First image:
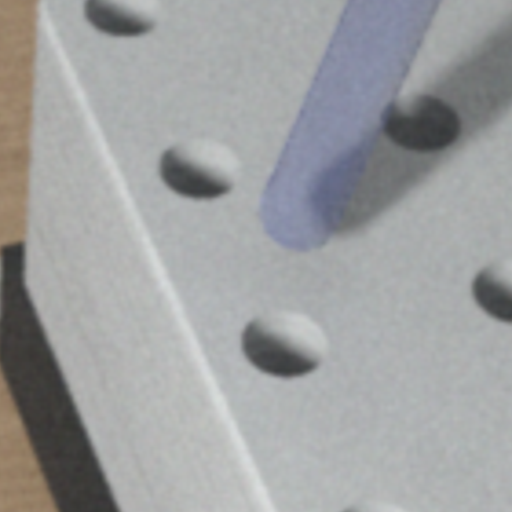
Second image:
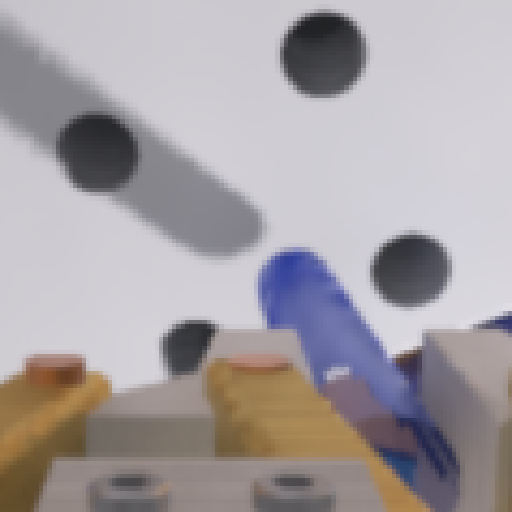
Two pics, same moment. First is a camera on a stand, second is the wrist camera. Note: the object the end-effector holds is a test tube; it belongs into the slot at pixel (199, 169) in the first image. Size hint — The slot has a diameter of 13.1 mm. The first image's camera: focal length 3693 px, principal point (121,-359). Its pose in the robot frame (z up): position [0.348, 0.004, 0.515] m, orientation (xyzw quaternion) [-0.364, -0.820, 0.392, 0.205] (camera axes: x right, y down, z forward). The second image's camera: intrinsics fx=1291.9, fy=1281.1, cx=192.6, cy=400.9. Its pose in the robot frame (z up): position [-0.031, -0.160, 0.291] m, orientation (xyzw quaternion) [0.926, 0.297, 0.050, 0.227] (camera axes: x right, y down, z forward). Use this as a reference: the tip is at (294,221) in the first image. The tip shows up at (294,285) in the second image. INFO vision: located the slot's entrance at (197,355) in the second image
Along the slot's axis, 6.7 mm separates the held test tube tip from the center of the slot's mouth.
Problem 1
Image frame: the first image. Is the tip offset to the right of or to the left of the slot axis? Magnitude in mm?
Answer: 15 mm right
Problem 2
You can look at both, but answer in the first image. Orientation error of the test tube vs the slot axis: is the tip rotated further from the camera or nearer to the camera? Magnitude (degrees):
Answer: 2 degrees further
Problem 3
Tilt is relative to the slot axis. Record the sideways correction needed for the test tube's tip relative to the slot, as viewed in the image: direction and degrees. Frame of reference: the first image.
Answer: Right, 12°
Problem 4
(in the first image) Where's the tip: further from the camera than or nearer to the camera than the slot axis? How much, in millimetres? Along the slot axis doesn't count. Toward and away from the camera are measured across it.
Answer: 16 mm nearer
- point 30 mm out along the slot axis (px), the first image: (212,30)
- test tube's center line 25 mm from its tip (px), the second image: (308,315)
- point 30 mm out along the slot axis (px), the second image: (189,440)
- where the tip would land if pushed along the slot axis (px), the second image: (293,270)
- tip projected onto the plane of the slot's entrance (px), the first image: (291,252)
